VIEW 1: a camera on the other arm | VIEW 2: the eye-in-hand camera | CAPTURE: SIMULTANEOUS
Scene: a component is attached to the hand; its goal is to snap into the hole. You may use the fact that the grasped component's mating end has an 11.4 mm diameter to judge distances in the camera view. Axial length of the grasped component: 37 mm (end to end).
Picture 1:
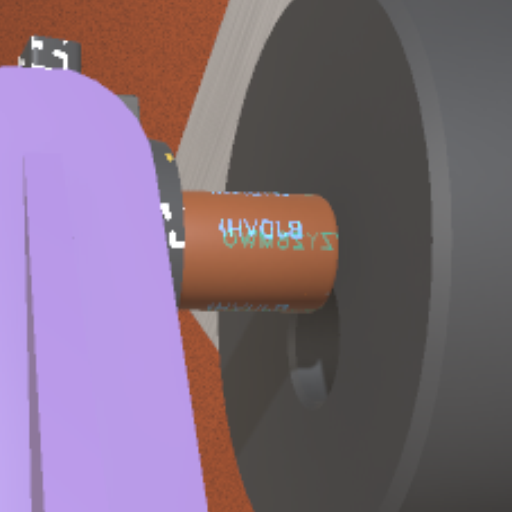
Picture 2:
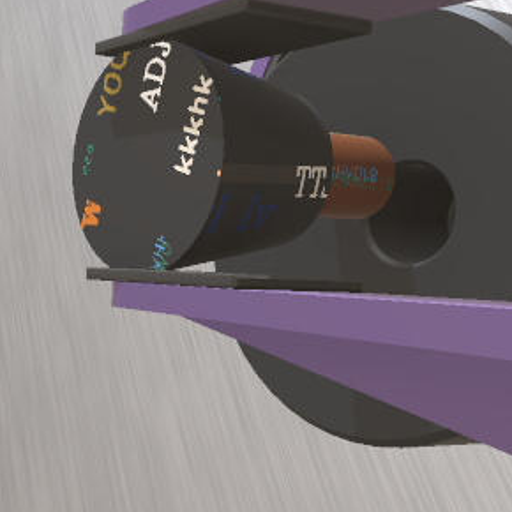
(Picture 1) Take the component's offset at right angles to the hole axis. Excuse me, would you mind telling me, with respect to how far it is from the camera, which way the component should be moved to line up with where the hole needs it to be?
Farther from the camera

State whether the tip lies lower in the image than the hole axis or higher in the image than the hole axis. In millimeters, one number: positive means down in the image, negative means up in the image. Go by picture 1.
-8
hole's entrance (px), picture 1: (312, 338)
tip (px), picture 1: (316, 253)
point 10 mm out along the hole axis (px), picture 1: (215, 337)
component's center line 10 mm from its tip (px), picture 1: (217, 251)
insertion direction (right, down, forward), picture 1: [0.98, 0.00, 0.18]
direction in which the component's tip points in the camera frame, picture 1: [0.98, 0.00, 0.18]
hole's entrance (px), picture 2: (406, 213)
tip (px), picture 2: (360, 178)
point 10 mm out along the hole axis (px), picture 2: (350, 209)
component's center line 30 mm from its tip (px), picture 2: (185, 162)
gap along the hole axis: 1 mm
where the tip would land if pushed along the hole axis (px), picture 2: (363, 178)
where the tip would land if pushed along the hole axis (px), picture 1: (322, 254)
